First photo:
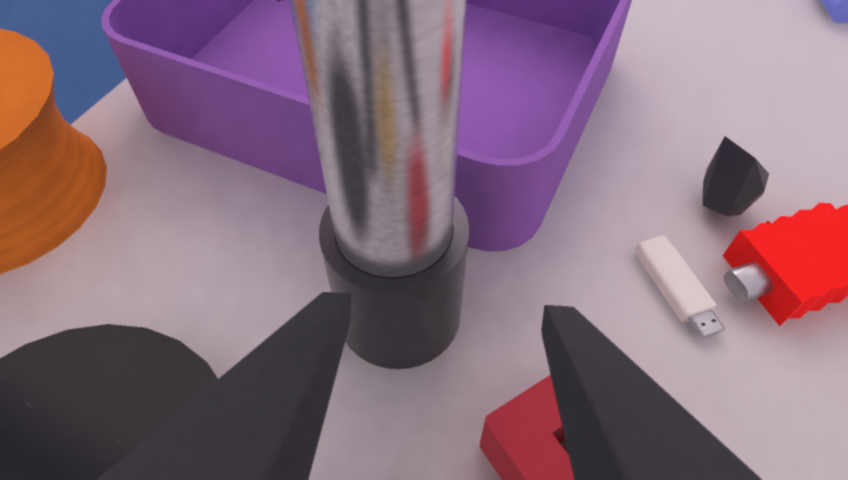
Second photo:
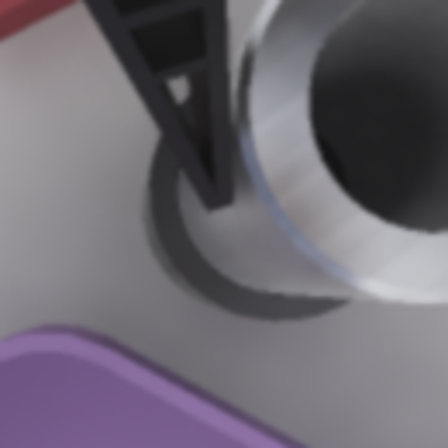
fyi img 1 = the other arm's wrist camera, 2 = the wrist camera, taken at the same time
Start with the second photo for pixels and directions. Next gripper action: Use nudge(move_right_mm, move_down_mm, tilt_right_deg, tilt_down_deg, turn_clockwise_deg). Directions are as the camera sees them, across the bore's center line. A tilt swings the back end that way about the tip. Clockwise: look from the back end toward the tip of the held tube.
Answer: nudge(0.0, -0.1, 0, 0, 0)
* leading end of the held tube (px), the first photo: (393, 227)
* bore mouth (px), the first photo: (393, 228)
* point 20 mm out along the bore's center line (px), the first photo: (390, 174)
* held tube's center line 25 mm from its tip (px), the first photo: (389, 158)
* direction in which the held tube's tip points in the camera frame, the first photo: [0.01, 0.58, 0.81]
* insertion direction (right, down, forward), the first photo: [0.01, 0.58, 0.81]
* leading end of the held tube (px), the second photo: (281, 189)
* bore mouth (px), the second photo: (281, 189)
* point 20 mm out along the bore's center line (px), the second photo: (301, 177)
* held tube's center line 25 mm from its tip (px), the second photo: (307, 175)
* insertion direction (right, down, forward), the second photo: [-0.07, 0.03, 1.00]
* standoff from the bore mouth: 0.2 mm
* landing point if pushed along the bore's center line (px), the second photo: (281, 189)
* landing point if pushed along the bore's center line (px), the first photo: (393, 227)
